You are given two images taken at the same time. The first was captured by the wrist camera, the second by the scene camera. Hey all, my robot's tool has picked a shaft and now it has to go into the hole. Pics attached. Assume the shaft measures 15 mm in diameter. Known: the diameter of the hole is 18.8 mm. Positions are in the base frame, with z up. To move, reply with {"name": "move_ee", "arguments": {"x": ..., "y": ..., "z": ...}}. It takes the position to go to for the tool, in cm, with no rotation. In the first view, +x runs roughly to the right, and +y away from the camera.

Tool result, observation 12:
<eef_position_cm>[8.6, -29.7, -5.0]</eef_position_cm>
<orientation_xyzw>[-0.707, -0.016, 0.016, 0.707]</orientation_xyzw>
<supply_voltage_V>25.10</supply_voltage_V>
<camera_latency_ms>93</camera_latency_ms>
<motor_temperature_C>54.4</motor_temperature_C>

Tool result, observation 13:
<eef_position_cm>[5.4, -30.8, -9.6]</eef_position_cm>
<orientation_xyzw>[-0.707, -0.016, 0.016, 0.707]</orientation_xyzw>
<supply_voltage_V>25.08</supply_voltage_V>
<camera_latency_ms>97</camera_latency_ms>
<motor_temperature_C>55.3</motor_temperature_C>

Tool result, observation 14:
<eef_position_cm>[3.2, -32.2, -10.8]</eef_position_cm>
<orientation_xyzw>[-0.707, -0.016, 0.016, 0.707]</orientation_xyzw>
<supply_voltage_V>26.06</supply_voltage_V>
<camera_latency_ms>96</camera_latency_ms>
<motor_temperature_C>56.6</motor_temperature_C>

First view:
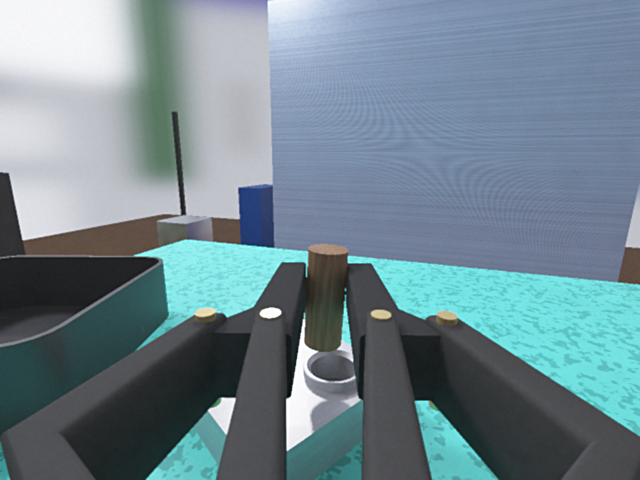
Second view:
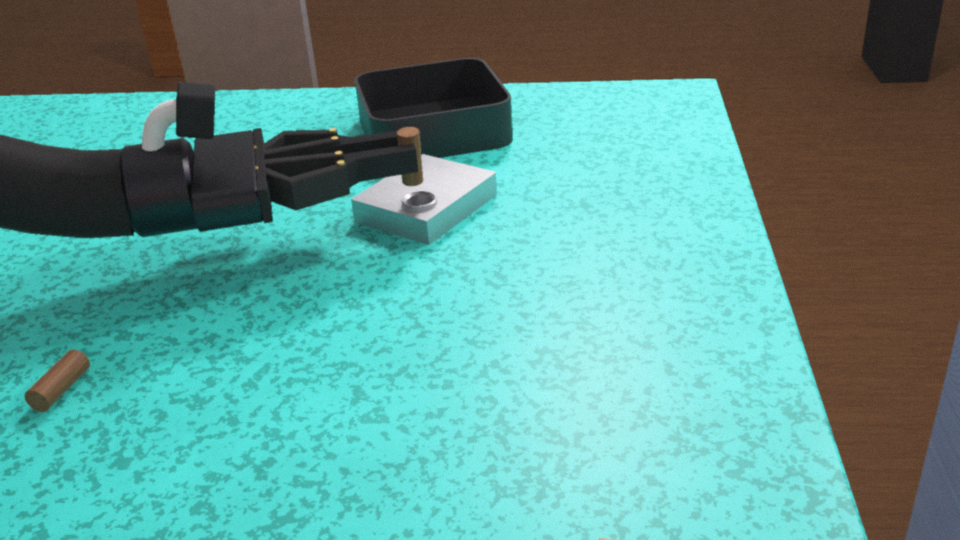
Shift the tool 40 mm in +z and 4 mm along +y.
{"name": "move_ee", "arguments": {"x": 3.2, "y": -31.8, "z": -6.8}}
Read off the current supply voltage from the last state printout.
26.06 V
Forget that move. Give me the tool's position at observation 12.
[8.6, -29.7, -5.0]
